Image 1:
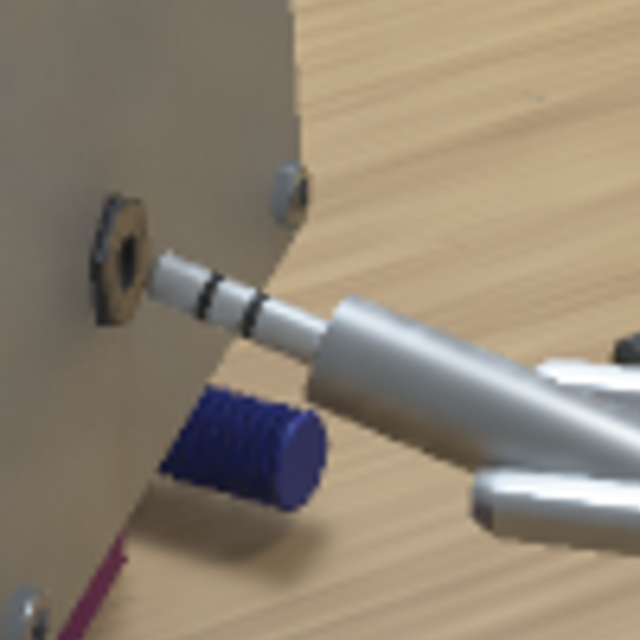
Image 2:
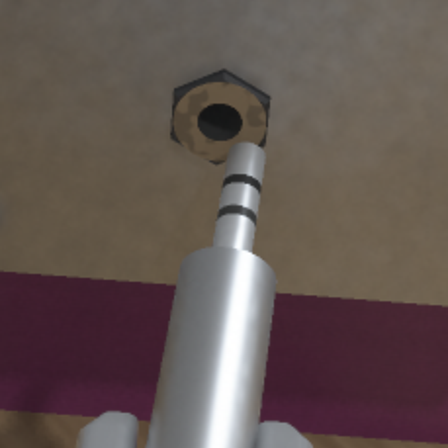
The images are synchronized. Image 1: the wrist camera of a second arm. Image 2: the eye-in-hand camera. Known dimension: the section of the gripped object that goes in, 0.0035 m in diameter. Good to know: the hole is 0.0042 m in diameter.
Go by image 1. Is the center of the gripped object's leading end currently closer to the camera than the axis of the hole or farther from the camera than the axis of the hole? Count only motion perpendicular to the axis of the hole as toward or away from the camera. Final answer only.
Farther
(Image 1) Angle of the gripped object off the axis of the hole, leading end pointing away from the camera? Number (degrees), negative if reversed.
-5
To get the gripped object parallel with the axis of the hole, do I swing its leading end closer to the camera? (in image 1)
No
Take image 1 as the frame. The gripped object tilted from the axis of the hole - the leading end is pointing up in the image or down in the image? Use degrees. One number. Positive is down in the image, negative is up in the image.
-17
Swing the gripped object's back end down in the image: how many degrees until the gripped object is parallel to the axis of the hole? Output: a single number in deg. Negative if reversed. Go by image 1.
-17
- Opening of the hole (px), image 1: (127,262)
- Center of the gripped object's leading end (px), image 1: (152,273)
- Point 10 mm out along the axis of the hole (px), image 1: (262,275)
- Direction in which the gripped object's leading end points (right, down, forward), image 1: [-0.89, -0.41, 0.19]
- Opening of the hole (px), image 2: (219,122)
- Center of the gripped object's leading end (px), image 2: (247,150)
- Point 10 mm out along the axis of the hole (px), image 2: (216,185)
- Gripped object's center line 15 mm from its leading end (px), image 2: (226,286)
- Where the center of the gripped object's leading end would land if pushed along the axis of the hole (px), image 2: (247,146)
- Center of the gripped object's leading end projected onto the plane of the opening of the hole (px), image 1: (143,272)
